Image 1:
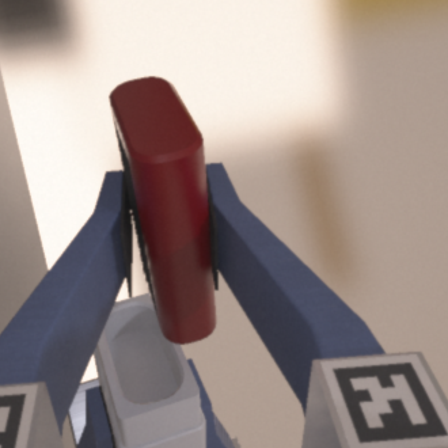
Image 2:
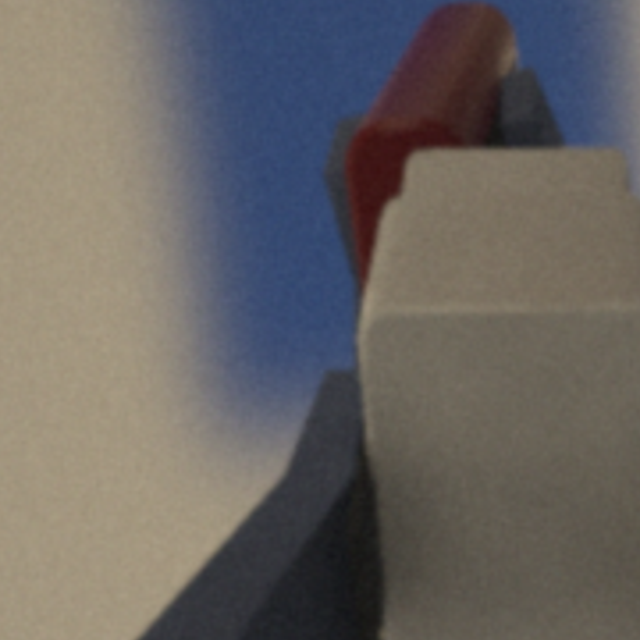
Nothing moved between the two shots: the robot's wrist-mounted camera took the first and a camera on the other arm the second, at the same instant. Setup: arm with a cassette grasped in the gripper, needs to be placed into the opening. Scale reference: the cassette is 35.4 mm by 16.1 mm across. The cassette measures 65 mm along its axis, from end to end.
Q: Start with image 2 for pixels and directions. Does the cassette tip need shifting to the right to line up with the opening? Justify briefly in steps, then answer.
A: Tip at (416, 254), opening at (520, 323)
Gap along the axis ≈ 17.4 mm
Pushed straight in, it lands at (406, 320)
Its miss has a component of 114.0 px to the left
Scale that way ≈ 8.5 px/mm
Offset = 114.0 / 8.5 = 13.4 mm
=> Yes
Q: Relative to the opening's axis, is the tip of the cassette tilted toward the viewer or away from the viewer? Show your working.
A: Tip at (416, 254)
50 mm back along its center line: (463, 134)
If it were straight, that would be at (438, 114)
The difference has a component of 17.4 px away from the viewer
At about 6.01 px/mm, that's 17.4 / 6.01 = 2.9 mm
Its back end leans asin(2.9 / 50) = 3° that way, so its tip points toward the viewer
=> Toward
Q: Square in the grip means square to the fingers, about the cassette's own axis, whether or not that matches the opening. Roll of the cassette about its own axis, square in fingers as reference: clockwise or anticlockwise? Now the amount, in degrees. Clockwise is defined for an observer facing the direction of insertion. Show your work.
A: Across its tip, its midline runs from (363, 257) to (470, 252)
Square in the fingers, that would run from (366, 267) to (468, 242)
So it's rolled about 12° anticlockwise
=> Anticlockwise, 12°
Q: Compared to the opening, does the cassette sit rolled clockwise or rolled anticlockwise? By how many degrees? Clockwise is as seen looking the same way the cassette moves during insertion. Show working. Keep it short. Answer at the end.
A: Across its tip, its midline runs from (363, 257) to (470, 252)
Matched to the opening, that would run from (363, 253) to (470, 256)
So it's rolled about 4° clockwise
=> Clockwise, 4°
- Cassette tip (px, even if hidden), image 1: (178, 296)
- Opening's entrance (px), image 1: (140, 348)
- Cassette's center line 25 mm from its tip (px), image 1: (169, 237)
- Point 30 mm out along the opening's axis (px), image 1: (131, 278)
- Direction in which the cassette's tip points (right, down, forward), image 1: [0.09, 0.76, 0.64]
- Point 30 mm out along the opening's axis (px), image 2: (522, 216)
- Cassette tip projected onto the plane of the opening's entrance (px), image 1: (180, 334)
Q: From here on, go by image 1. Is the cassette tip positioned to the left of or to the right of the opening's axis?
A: Right
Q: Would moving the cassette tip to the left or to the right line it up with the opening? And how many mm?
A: Left, 12.9 mm
